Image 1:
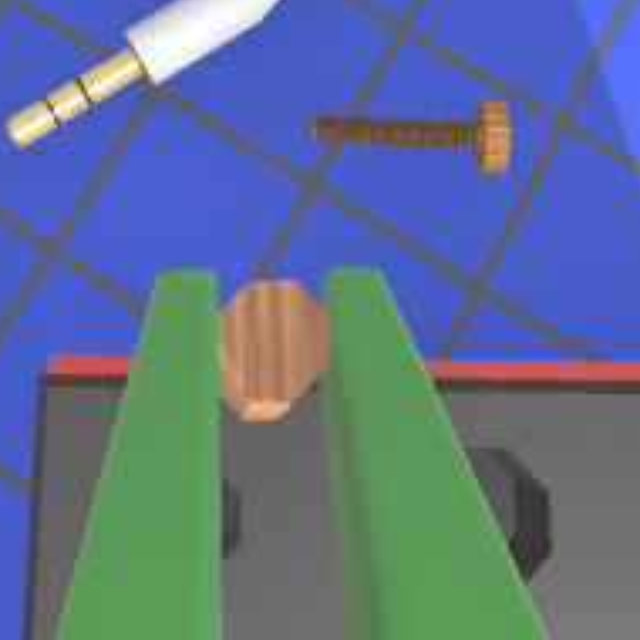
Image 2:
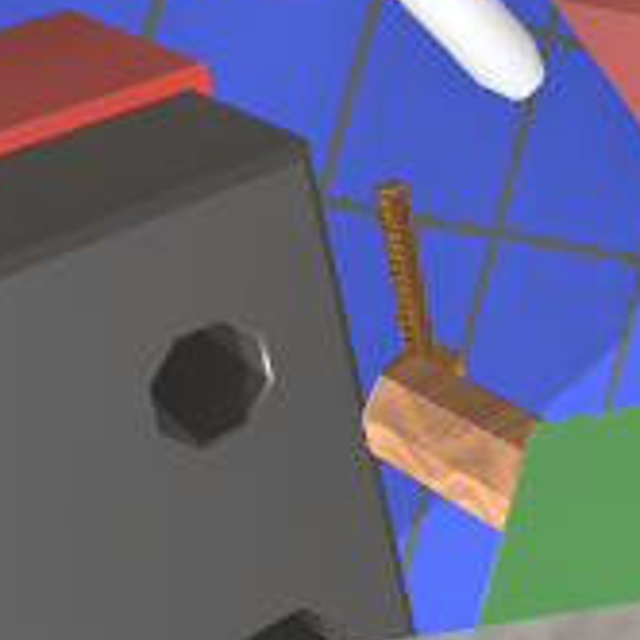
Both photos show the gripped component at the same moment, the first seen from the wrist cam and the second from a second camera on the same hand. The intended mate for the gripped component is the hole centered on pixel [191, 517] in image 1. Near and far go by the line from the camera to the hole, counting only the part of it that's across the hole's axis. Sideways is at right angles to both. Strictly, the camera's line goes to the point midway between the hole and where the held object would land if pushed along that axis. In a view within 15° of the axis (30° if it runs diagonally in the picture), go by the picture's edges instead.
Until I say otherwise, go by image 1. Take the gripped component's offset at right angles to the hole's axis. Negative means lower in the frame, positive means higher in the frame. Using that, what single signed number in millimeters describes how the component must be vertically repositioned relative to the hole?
-17.3 mm

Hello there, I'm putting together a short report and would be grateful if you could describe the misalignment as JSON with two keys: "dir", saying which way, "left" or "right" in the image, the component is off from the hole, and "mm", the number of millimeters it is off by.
{"dir": "right", "mm": 8.7}

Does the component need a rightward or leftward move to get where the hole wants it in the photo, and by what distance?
Leftward, 8.7 mm

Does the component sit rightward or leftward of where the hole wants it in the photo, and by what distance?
Rightward, 8.7 mm

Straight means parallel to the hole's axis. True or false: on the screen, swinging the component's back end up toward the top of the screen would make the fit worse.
True
